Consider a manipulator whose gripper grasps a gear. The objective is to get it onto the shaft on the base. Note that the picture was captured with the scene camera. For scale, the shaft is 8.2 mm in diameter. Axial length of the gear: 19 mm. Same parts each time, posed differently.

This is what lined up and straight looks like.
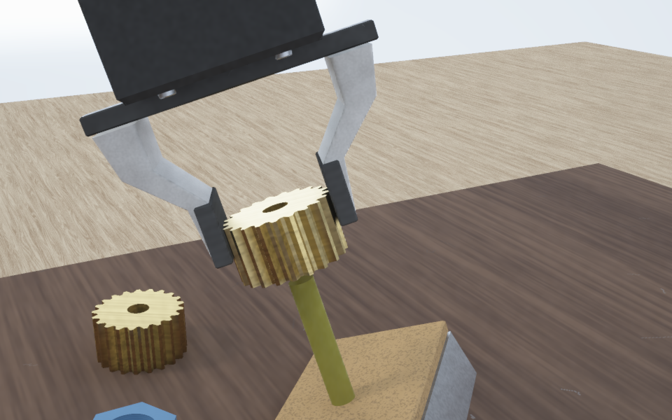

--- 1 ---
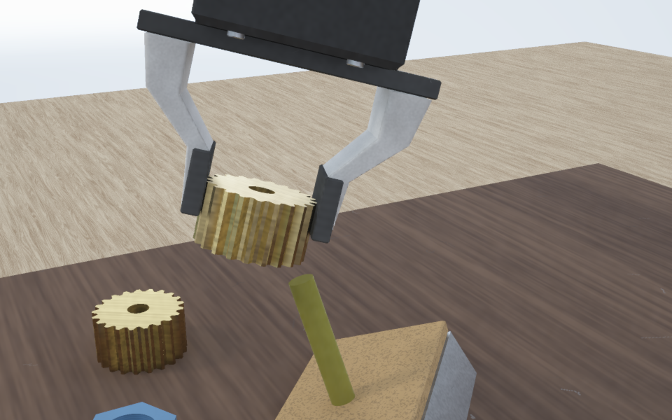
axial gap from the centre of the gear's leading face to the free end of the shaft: 15.1 mm

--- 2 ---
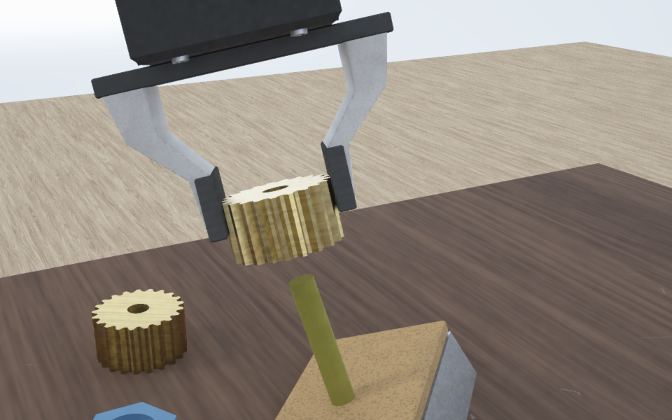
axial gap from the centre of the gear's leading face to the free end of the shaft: 11.1 mm

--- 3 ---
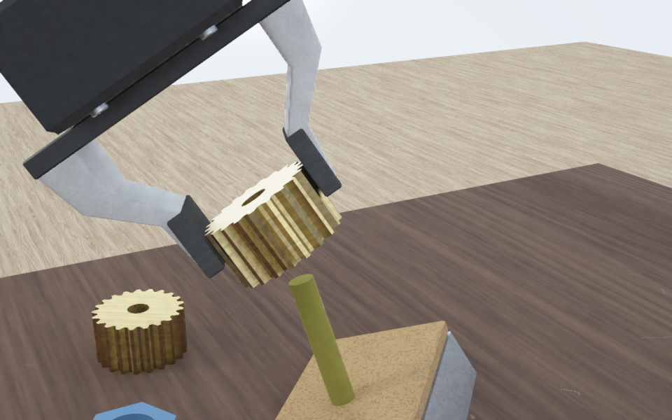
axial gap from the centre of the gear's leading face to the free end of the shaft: 15.5 mm

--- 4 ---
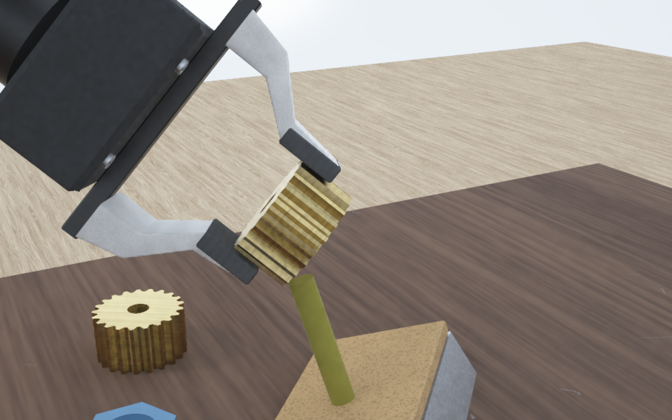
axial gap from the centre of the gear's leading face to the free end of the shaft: 10.9 mm

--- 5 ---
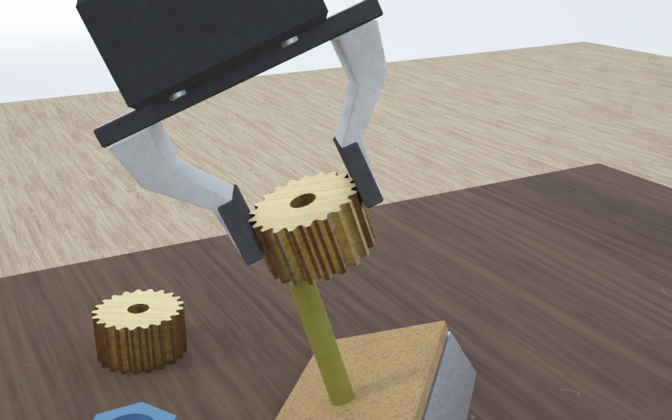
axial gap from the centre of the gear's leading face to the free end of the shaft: 6.5 mm

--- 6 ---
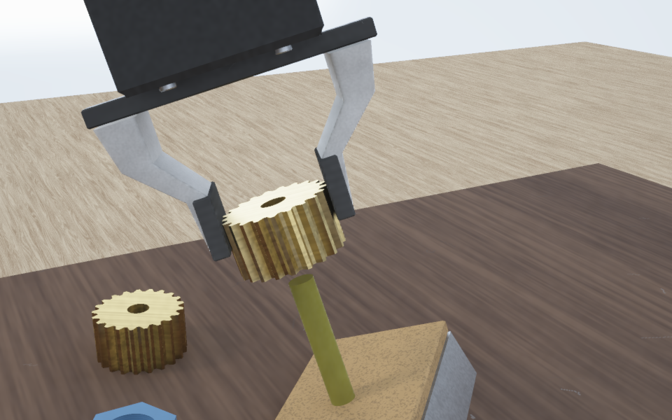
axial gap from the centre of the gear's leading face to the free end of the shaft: 6.9 mm
